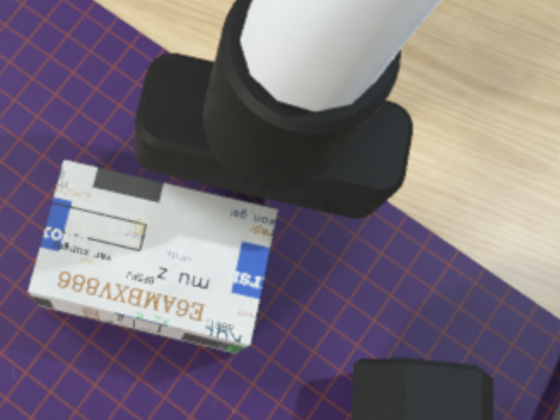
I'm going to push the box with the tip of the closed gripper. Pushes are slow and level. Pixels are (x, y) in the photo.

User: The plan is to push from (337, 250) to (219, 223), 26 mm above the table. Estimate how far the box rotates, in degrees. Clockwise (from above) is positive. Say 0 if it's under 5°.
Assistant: -15
